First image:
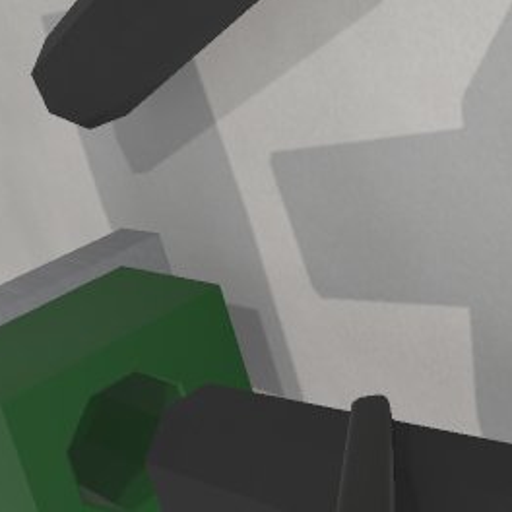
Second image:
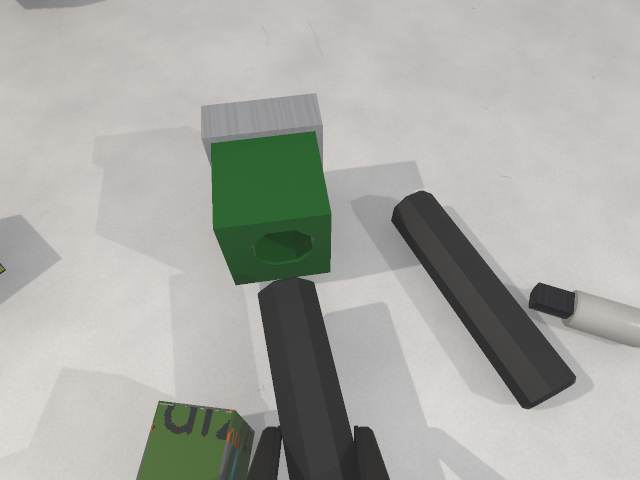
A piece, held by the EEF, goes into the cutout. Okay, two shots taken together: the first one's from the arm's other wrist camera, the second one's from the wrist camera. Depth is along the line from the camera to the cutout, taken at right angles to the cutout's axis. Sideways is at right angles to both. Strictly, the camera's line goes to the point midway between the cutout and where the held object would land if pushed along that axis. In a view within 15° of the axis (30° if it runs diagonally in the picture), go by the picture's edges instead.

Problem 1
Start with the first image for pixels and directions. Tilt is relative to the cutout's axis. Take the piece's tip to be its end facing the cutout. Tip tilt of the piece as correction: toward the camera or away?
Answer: As correction, the tip should be tilted 4° toward the camera.
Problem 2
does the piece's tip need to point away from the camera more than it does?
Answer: no
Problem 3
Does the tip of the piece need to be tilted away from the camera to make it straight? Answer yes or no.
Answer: no
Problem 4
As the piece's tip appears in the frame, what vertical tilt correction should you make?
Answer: Tip tilted up
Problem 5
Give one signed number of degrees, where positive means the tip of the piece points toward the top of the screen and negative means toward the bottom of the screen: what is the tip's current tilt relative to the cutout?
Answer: -3
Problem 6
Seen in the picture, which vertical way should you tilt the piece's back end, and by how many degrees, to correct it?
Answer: Down, 3°
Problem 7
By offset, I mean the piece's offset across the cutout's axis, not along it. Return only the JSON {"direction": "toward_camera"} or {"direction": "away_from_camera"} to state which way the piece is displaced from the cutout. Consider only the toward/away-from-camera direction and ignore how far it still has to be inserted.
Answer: {"direction": "away_from_camera"}
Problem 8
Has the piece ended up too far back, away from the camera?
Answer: Yes
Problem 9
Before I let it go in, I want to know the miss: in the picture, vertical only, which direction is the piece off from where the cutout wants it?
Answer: Up
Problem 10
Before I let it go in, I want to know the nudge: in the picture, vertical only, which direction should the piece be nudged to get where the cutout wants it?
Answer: Down
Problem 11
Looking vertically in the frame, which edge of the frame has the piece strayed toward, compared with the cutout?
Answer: The top edge
